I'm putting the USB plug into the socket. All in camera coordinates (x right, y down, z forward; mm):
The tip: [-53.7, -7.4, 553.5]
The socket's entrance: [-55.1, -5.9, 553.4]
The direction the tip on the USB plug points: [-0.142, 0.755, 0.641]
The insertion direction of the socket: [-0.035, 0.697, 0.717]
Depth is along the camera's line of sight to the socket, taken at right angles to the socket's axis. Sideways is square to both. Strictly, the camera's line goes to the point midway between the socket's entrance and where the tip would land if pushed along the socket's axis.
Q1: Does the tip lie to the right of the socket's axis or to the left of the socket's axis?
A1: right

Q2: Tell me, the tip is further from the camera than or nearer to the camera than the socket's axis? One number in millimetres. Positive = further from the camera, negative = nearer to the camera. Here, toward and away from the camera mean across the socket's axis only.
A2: 1

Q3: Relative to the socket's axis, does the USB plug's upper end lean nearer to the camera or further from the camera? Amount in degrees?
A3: 5 degrees further

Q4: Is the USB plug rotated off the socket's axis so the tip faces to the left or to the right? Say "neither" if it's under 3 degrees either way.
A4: left
